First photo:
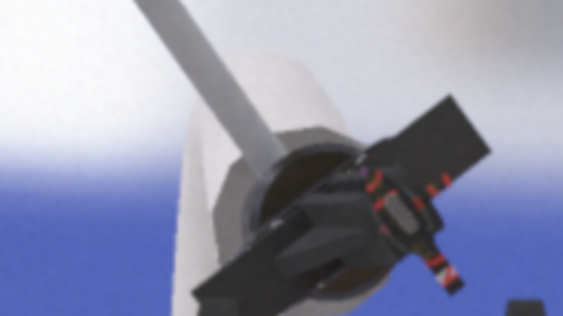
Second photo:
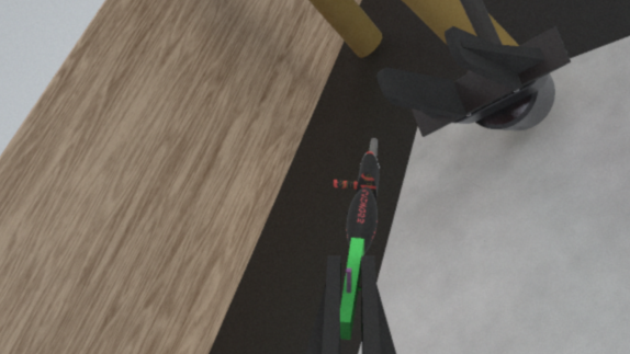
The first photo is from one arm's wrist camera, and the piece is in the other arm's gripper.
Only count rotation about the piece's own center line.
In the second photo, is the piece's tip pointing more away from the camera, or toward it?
away
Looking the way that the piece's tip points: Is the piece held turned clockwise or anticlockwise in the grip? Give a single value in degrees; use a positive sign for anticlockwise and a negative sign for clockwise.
0
